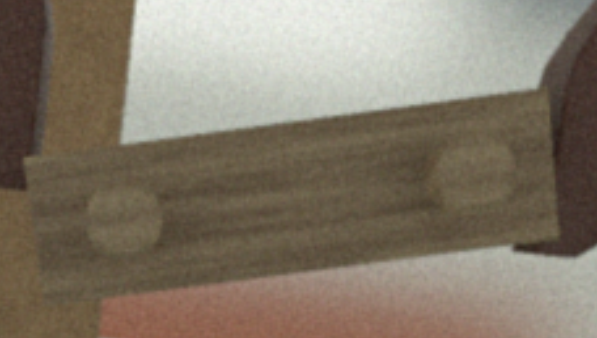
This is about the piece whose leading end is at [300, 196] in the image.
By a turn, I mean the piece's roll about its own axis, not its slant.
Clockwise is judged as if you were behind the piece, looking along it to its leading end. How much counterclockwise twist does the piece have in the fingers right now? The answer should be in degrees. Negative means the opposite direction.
-14
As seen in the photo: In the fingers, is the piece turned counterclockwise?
yes
